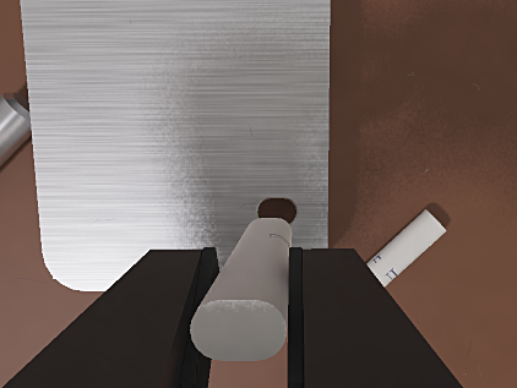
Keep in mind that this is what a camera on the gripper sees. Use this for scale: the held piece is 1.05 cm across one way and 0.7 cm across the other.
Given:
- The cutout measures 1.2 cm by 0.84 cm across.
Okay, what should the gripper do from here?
It's lined up and straight, so guide it straight in.
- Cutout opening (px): x=276, y=212
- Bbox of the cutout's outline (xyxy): [257, 198, 296, 225]
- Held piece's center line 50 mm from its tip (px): x=251, y=290
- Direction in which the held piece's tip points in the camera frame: [0.01, -0.18, 0.98]
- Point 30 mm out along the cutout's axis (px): x=272, y=226
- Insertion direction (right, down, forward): [0.01, -0.18, 0.98]
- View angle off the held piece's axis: 10°
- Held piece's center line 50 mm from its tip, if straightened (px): x=250, y=290
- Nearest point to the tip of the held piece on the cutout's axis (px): x=270, y=232
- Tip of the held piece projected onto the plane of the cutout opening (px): x=275, y=212
